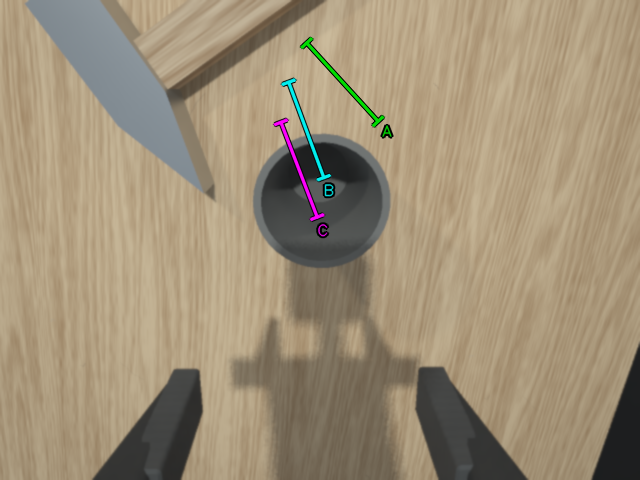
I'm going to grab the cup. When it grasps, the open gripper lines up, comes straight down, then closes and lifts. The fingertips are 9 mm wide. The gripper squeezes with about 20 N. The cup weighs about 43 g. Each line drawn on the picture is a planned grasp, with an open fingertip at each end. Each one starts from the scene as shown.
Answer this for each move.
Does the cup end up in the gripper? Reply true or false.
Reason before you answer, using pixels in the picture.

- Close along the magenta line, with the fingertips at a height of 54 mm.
Open fingertips: (280, 122) and (317, 217)
Way in: clear.
The fingers overlap it by 27 mm from their tips.
Width at the pads: 7 mm
Once gripped, the pads press on it about 5° from head-on.
Weight: about 43 g
Center of mass: (319, 184), 27 mm horizontally from the middle of where it's gripped
The pads can hold that.
Answer: true

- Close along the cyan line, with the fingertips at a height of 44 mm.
Open fingertips: (288, 82) and (323, 177)
Way in: clear.
The fingers overlap it by 37 mm from their tips.
Width at the pads: 8 mm
Once gripped, the pads press on it about 10° from head-on.
Weight: about 43 g
Center of mass: (319, 184), 26 mm horizontally from the middle of where it's gripped
The pads can hold that.
Answer: true
